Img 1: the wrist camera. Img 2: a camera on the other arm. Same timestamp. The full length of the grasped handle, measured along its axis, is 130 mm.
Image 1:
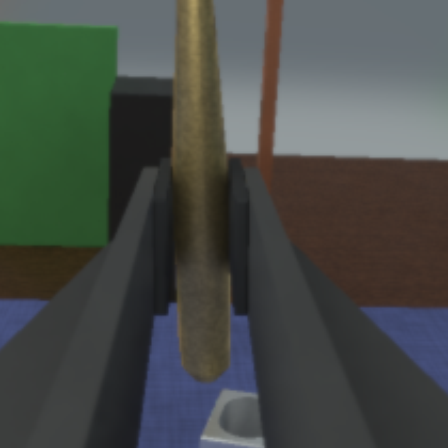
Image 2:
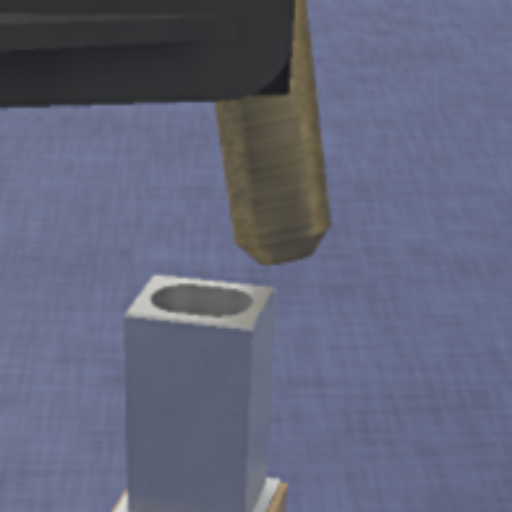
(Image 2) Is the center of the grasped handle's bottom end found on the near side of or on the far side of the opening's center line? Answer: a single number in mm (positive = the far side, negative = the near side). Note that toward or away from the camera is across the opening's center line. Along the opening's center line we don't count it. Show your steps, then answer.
Image 2: leading end at (285, 256), opening at (201, 300)
Image 1: leading end at (205, 369), opening at (249, 416)
Let g be the gap along the axis, d the offset away from image 2's camera, and s the offset to the right in image 2
s ≈ 13.0 mm
In image 2 it looks 6.6 mm out along the axis: 0.91 g + 0.4 d - 0.01 s = 6.6
In image 1 it looks -10.1 mm across the axis (right is positive): -1.0 d - 0.09 s = -10.1
Solving: g = 3.5 mm, d = 8.9 mm
Answer: 8.9
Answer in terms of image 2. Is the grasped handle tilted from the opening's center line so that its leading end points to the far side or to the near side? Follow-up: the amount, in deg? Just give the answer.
4° to the near side
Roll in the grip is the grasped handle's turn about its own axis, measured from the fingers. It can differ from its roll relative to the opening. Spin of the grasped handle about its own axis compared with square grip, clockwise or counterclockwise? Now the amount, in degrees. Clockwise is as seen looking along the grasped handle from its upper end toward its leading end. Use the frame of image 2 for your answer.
7° counterclockwise
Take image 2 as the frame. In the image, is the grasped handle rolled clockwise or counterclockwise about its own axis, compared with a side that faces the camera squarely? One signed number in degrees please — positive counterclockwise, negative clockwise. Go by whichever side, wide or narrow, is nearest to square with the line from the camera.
4
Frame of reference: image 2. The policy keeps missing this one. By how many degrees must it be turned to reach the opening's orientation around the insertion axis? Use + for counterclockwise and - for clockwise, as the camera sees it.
-20°
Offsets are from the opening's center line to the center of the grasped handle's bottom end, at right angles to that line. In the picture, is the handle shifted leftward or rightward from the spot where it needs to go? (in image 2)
It's shifted rightward.
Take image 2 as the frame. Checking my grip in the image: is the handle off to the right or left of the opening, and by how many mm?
Right, 13.0 mm
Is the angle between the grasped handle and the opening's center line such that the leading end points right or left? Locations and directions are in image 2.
right
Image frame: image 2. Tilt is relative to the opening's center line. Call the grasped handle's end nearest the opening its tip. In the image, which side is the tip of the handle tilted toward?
Right
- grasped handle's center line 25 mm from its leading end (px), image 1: (202, 267)
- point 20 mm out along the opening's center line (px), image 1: (255, 324)
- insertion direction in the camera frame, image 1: [-0.04, 0.96, 0.28]
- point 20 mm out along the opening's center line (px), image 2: (203, 172)
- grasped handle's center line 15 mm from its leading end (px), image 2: (273, 161)
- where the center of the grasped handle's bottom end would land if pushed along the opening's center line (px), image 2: (284, 277)
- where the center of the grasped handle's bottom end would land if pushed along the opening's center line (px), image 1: (204, 384)
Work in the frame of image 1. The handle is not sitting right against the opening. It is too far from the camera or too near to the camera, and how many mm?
Too far from the camera, by 12.5 mm.
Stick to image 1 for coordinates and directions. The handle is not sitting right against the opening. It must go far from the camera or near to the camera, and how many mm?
Near to the camera, by 12.5 mm.
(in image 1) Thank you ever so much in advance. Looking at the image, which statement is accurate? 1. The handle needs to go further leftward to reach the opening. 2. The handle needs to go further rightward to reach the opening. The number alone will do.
2
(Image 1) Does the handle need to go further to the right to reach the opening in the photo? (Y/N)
Y
